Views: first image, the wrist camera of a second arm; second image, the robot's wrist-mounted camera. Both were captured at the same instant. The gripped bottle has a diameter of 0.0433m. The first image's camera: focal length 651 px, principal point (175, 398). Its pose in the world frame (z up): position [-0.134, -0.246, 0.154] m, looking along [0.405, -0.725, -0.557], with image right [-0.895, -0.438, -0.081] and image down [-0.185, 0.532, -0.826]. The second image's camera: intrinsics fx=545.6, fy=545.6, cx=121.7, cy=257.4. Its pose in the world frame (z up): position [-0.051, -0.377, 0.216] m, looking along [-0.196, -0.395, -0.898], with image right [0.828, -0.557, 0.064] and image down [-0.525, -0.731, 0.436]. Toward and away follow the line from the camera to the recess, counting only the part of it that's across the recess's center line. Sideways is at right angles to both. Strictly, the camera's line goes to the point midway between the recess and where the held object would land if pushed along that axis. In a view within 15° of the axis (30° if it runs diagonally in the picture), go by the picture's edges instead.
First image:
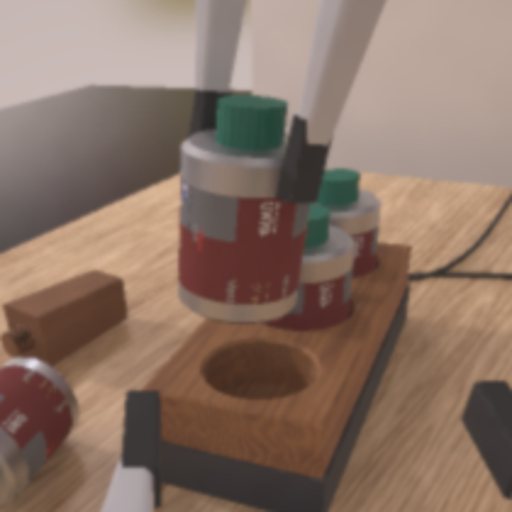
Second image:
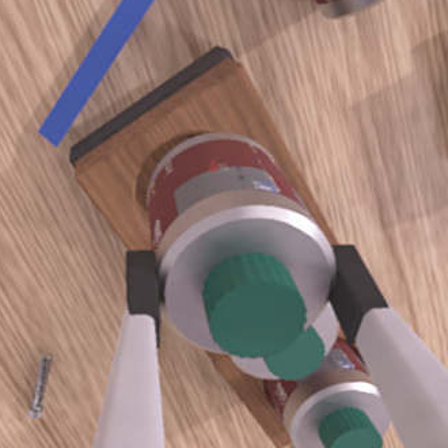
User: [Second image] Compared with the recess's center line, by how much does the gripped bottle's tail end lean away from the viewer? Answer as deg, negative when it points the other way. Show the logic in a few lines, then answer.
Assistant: Leading end at (213, 195)
50 mm back along its center line: (242, 279)
If it were straight, that would be at (257, 263)
The difference has a component of 7.5 px away from the viewer
At about 3.49 px/mm, that's 7.5 / 3.49 = 2.1 mm
Its tail end leans asin(2.1 / 50) = 2° that way, so its leading end points toward the viewer
Final answer: 2
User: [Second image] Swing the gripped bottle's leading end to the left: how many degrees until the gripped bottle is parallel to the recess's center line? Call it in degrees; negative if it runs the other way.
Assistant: 6
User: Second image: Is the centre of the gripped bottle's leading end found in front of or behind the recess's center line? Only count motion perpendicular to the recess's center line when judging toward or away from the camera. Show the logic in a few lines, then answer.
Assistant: The second image: leading end at (213, 195), recess at (193, 192)
The first image: leading end at (236, 299), recess at (259, 366)
Let g be the gap along the axis, d the offset away from the second image's camera, and s the offset to the right in the second image
s ≈ 5.4 mm
In the second image it looks 4.0 mm out along the axis: 0.37 g + 0.93 d - 0.03 s = 4.0
In the first image it looks 24.7 mm out along the axis: 0.85 g + 0.48 d + 0.2 s = 24.7
Solving: g = 32.6 mm, d = -8.5 mm
Final answer: in front
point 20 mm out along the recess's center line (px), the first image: (259, 321)
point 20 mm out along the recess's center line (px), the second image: (203, 210)
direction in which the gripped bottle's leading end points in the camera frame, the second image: [0.00, -0.52, 0.86]
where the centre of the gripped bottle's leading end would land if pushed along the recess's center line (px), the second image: (194, 166)
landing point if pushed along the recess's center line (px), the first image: (238, 374)
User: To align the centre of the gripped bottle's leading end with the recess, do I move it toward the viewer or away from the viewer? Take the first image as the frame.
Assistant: away
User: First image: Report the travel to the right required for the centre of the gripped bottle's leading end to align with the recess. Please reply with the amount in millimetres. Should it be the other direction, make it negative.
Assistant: 8.4
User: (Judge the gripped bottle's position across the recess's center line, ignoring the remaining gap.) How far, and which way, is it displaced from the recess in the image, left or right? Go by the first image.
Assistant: 8.4 mm left
